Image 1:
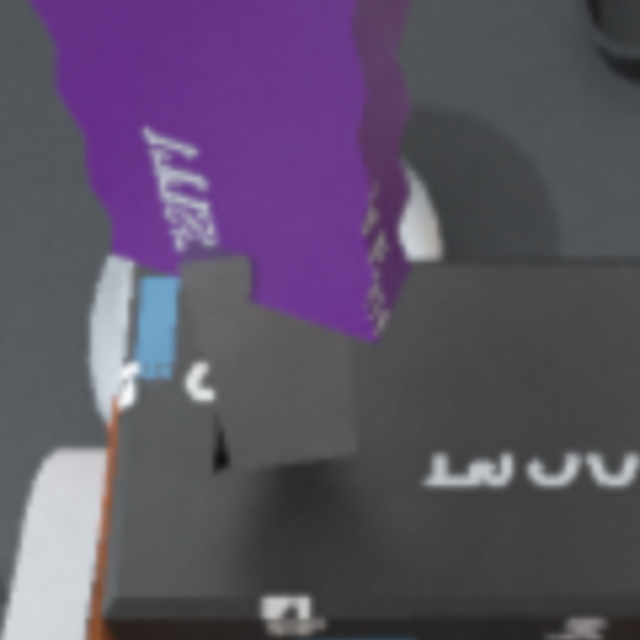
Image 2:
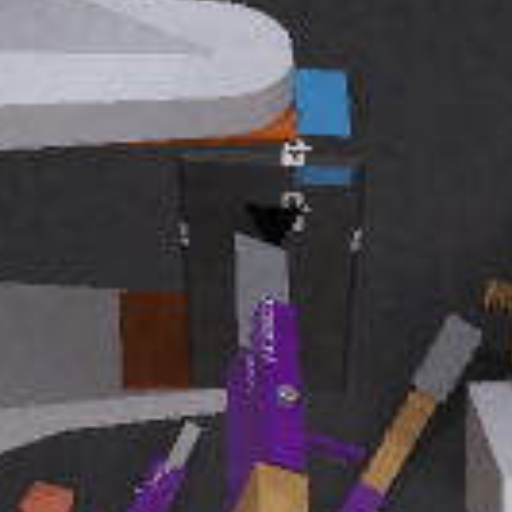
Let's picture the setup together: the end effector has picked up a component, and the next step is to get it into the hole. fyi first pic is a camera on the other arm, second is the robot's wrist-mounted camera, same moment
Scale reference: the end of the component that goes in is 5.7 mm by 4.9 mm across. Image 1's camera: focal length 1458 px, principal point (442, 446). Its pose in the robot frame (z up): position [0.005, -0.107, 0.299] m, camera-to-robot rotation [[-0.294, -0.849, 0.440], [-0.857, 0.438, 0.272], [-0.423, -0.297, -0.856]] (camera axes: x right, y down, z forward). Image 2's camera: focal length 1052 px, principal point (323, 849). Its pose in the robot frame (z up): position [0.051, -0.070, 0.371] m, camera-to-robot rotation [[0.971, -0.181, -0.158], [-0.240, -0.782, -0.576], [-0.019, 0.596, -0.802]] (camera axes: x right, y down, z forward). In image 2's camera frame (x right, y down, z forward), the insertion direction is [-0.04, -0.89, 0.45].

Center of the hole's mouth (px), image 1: (254, 415)
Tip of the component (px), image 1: (291, 432)
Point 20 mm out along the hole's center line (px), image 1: (199, 173)
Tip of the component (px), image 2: (255, 254)
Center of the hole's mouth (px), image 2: (274, 222)
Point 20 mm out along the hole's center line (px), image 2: (277, 351)
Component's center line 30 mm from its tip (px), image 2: (263, 459)
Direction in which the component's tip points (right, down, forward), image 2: [-0.06, -0.89, 0.45]
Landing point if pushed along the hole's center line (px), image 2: (255, 240)
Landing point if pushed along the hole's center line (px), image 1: (294, 453)

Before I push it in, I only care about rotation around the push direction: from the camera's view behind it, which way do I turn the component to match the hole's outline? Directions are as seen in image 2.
Counterclockwise

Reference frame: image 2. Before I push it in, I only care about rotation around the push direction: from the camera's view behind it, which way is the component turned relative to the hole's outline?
Clockwise

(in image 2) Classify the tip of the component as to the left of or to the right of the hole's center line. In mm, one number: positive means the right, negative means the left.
-2

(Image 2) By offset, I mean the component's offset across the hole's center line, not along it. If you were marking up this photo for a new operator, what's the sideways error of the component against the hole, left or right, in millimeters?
Left, 2 mm

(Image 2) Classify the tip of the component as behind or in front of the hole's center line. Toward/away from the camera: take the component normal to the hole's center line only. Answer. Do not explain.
Behind

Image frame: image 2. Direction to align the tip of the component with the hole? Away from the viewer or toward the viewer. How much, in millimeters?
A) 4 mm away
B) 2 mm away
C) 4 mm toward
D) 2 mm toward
D

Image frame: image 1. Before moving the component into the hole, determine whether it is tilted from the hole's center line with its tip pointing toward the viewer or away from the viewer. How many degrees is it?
Toward, 1.1 deg
